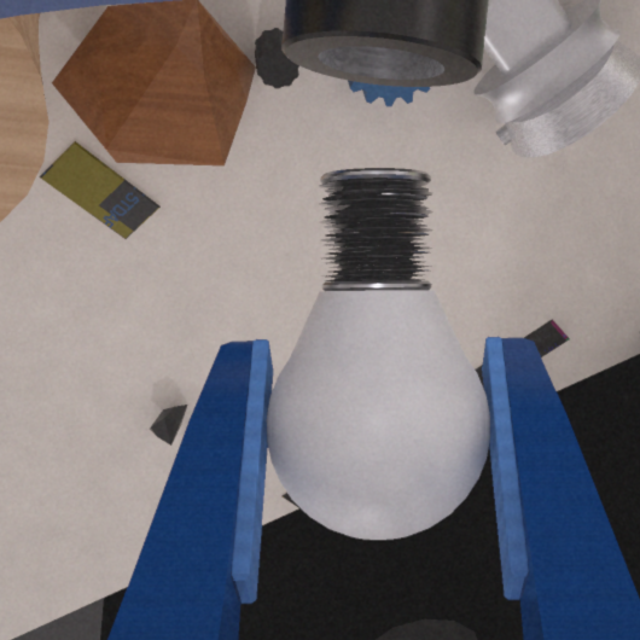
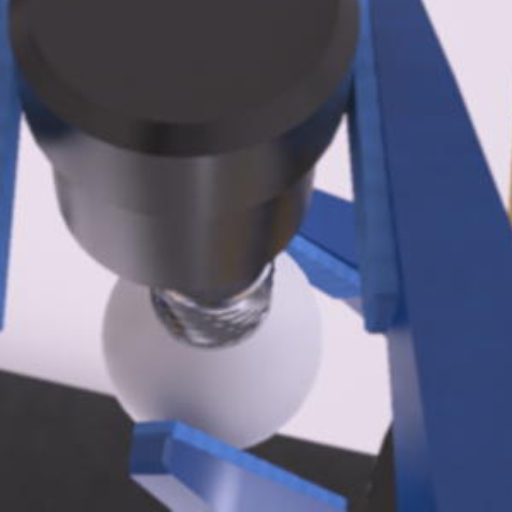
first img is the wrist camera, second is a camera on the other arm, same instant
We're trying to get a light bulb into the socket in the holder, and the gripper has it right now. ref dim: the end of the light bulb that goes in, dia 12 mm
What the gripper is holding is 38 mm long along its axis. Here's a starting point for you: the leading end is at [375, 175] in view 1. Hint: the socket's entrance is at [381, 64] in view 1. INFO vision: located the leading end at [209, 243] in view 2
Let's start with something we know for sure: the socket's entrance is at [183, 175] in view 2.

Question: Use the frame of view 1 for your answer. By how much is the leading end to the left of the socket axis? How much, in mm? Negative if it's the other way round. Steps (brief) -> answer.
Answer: Leading end at [375, 175], socket at [381, 64]
Gap along the axis ≈ 11.9 mm
Pushed straight in, it lands at [386, 59]
Its miss has a component of 4.6 px to the right
Scale that way ≈ 9.61 px/mm
Offset = 4.6 / 9.61 = 0.5 mm
Answer: -0.5

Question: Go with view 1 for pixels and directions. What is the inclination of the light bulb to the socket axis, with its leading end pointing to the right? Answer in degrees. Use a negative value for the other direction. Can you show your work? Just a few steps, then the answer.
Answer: Leading end at [375, 175]
30 mm back along its center line: [378, 461]
If it were straight, that would be at [348, 460]
The difference has a component of 30.5 px to the right
At about 9.45 px/mm, that's 30.5 / 9.45 = 3.2 mm
Its tail end leans asin(3.2 / 30) = 6° that way, so its leading end points to the left
Answer: -6

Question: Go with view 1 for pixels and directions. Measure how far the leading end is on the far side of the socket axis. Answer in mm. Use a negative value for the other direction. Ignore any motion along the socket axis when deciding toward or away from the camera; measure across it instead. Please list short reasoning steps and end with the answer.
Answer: View 1: leading end at [375, 175], socket at [381, 64]
View 2: leading end at [209, 243], socket at [183, 175]
Let g be the gap along the axis, d the offset away from view 1's camera, and s the offset to the right in view 1
s ≈ 0.5 mm
In view 1 it looks 11.0 mm out along the axis: 0.97 g + 0.23 d = 11.0
In view 2 it looks 2.3 mm across the axis (right is positive): -0.98 d + 0.17 s = 2.3
Solving: g = 11.9 mm, d = -2.3 mm
Answer: -2.3
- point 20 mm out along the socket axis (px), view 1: [363, 253]
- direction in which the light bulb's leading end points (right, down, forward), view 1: [-0.01, -1.00, -0.06]
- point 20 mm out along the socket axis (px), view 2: [183, 285]
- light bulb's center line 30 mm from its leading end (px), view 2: [212, 347]
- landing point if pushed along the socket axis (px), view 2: [212, 174]

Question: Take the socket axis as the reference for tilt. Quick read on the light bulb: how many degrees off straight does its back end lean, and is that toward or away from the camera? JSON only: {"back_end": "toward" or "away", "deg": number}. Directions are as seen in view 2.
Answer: {"back_end": "away", "deg": 6}

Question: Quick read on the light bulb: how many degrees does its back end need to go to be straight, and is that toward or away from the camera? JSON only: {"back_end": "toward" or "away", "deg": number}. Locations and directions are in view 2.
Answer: {"back_end": "toward", "deg": 6}
